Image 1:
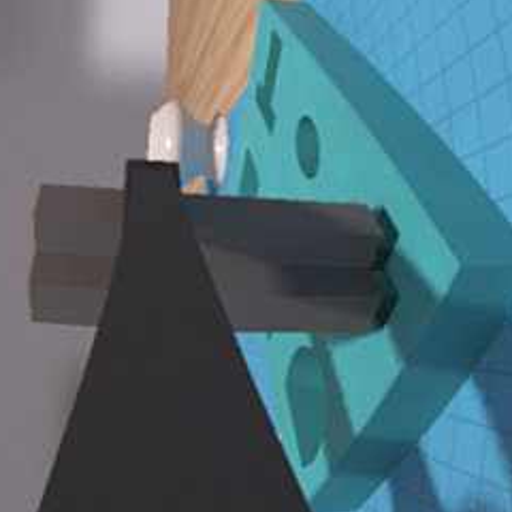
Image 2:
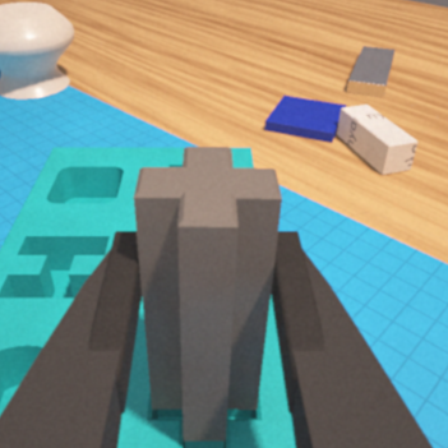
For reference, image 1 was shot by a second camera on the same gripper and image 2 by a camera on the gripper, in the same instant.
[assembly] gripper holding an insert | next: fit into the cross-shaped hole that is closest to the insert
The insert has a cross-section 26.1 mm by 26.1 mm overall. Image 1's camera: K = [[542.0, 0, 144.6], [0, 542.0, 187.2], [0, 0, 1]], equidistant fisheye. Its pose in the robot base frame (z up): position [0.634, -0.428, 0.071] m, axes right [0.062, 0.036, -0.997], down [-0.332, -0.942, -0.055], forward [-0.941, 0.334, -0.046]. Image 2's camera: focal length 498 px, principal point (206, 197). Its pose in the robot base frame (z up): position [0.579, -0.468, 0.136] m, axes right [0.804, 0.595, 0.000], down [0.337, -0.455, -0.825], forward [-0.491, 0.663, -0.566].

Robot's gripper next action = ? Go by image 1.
It's lined up and straight, so slide it straight in.
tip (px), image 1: (358, 269)
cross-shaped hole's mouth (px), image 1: (366, 269)
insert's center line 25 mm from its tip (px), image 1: (242, 265)
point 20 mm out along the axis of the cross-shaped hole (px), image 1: (276, 267)
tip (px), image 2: (204, 393)
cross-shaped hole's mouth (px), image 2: (204, 398)
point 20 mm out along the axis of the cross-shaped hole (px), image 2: (204, 347)
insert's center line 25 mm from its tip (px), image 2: (205, 327)
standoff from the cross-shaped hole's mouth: 2.0 mm
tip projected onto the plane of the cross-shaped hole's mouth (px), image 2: (204, 398)
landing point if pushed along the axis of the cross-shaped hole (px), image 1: (366, 269)
